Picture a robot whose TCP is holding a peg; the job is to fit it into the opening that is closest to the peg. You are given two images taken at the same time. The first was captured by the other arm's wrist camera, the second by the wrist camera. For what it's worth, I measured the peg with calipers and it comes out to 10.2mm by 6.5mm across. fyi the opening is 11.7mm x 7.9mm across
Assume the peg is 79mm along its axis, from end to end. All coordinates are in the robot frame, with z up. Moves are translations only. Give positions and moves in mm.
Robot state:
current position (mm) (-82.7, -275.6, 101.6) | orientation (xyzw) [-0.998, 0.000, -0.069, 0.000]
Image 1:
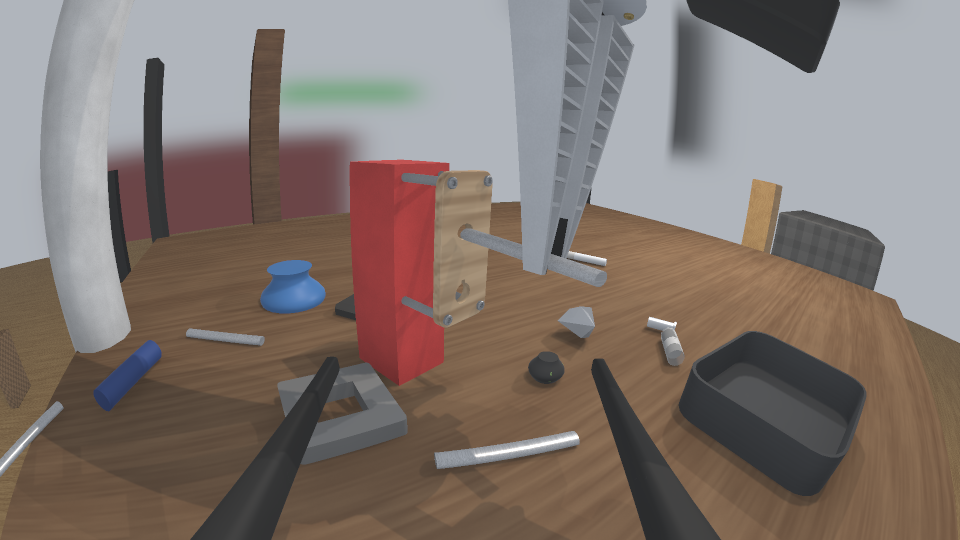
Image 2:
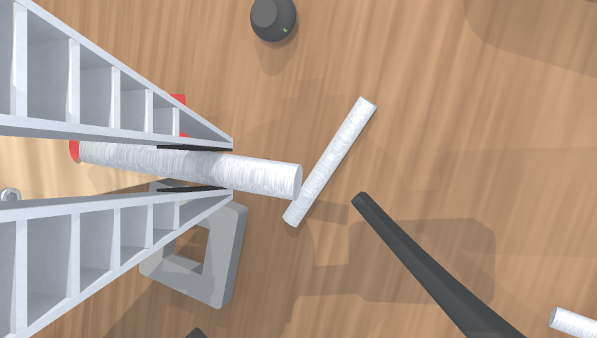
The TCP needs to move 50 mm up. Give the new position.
(-82.7, -275.6, 151.6)
